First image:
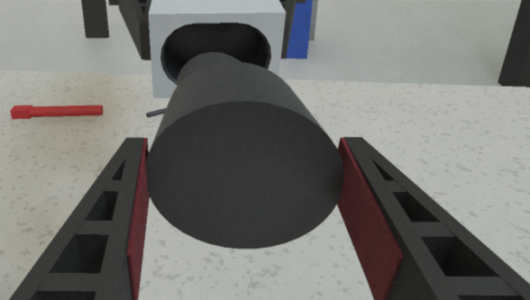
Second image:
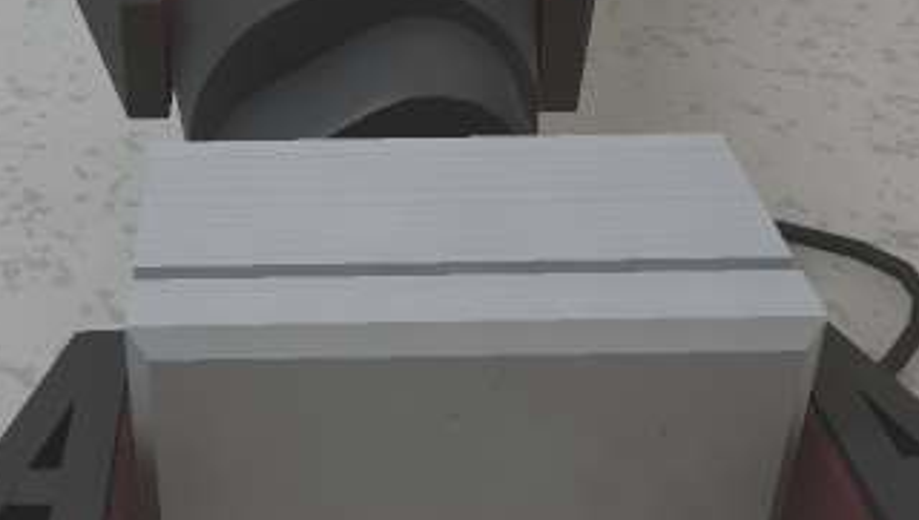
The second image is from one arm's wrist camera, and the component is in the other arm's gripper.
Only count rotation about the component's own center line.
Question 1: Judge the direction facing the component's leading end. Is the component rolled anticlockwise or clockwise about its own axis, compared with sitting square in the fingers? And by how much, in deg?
Anticlockwise, 31°
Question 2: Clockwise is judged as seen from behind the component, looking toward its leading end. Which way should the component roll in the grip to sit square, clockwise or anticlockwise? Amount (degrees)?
Anticlockwise, 31°
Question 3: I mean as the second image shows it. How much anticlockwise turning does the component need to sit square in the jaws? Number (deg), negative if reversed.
-31
